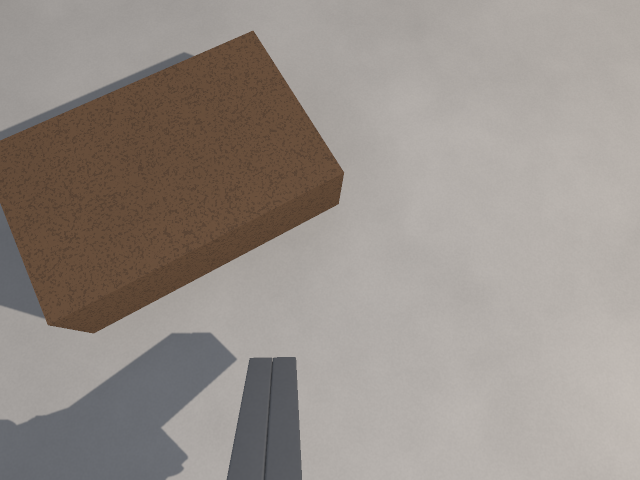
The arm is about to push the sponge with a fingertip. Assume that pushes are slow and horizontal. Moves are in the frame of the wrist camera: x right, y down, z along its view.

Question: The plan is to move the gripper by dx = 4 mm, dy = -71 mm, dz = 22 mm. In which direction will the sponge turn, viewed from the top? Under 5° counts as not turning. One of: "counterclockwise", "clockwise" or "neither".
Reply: counterclockwise

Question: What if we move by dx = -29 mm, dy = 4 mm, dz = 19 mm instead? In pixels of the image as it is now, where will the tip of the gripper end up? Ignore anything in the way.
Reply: (192, 363)

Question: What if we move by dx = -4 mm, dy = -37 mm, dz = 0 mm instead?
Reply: (260, 236)

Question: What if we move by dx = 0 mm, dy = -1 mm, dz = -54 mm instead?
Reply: (237, 459)

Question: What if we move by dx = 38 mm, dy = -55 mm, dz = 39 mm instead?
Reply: (385, 191)
